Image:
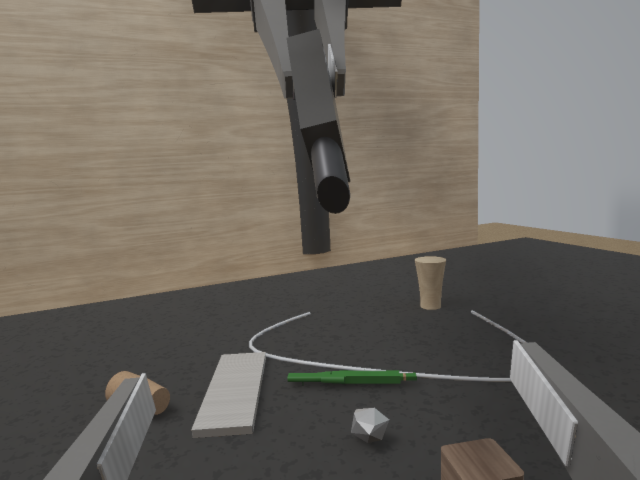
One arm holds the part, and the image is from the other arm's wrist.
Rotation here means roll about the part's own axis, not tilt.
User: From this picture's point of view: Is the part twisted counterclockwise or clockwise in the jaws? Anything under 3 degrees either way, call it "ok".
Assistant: counterclockwise
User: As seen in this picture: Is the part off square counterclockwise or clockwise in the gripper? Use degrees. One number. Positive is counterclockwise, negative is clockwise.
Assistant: 13.0
